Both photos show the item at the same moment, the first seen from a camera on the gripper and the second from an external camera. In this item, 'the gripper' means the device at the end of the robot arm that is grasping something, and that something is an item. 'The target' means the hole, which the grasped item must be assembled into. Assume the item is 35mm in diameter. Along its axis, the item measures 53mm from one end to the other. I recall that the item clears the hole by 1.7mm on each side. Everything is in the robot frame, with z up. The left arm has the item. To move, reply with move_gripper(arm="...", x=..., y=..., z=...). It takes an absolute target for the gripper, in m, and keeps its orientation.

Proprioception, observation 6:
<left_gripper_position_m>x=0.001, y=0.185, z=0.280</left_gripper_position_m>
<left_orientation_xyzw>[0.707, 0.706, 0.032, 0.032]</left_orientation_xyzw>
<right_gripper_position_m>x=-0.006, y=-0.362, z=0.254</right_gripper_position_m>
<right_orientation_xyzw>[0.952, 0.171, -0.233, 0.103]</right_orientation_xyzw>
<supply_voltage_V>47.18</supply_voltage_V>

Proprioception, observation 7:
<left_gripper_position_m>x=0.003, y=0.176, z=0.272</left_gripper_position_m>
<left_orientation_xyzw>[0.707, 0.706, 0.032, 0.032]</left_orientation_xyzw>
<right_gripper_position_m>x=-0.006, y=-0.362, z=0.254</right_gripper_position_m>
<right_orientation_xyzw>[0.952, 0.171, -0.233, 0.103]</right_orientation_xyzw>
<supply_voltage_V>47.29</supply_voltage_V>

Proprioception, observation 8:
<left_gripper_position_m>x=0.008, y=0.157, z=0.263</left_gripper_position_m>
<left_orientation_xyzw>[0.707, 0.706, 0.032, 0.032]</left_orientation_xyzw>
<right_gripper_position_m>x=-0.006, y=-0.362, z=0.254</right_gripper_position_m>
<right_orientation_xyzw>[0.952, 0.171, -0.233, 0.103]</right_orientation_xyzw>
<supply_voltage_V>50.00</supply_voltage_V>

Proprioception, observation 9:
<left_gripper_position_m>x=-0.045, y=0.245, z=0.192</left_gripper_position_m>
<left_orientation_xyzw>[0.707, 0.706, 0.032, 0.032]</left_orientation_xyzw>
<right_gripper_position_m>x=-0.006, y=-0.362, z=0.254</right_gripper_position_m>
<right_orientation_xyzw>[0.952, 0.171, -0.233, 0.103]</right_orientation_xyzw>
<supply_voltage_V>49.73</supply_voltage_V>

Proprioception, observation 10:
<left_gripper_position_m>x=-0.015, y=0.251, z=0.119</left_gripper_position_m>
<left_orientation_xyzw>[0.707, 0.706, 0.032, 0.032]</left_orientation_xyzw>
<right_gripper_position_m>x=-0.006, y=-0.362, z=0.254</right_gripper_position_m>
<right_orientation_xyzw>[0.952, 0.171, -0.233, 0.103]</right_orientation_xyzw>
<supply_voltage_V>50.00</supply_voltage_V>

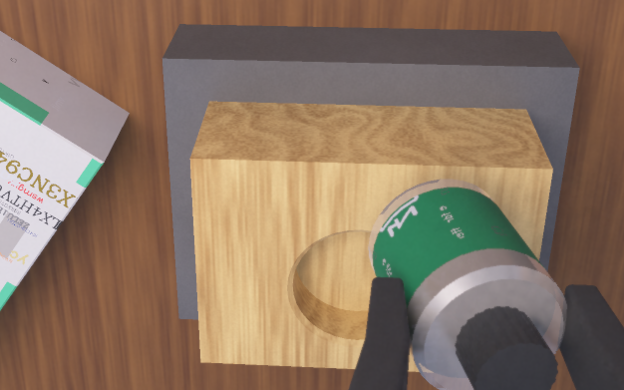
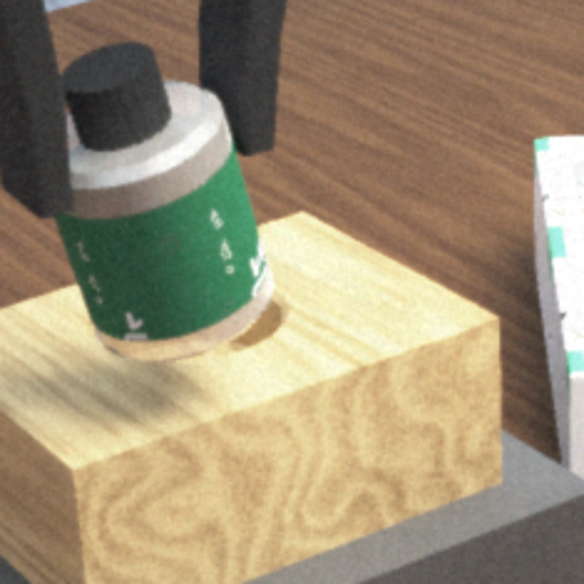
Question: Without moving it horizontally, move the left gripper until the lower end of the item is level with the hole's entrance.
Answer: move_gripper(arm="left", x=-0.015, y=0.251, z=0.101)
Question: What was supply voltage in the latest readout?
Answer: 50.00 V
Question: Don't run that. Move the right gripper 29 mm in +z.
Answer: move_gripper(arm="right", x=-0.006, y=-0.362, z=0.283)
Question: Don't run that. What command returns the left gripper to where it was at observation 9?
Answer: move_gripper(arm="left", x=-0.045, y=0.245, z=0.192)
